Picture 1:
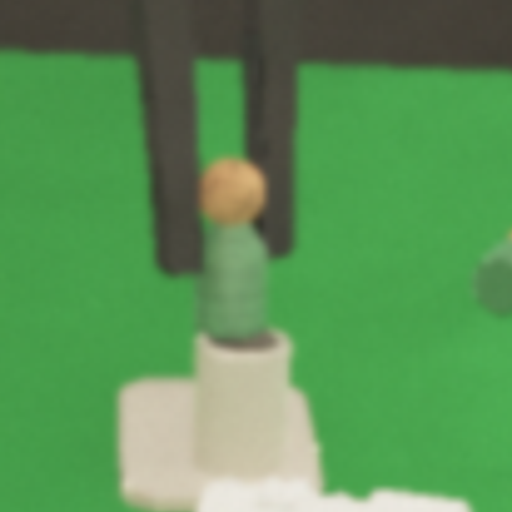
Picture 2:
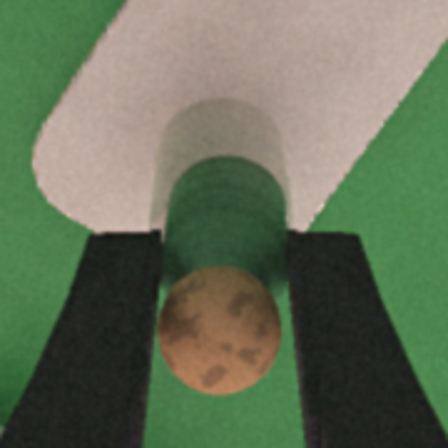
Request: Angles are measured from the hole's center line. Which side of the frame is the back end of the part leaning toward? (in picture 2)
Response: Left
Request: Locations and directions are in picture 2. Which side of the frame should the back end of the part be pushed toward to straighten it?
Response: Right
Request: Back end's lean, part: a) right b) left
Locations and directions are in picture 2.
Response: b
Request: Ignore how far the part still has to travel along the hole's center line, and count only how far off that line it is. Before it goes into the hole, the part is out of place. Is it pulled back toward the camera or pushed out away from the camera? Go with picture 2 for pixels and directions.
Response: Pulled back
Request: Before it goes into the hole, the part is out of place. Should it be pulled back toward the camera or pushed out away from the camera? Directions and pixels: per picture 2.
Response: Pushed out
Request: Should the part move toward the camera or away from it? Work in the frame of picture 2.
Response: away
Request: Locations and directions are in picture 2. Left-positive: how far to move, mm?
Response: 0.7 mm
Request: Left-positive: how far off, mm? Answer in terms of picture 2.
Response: -0.7 mm
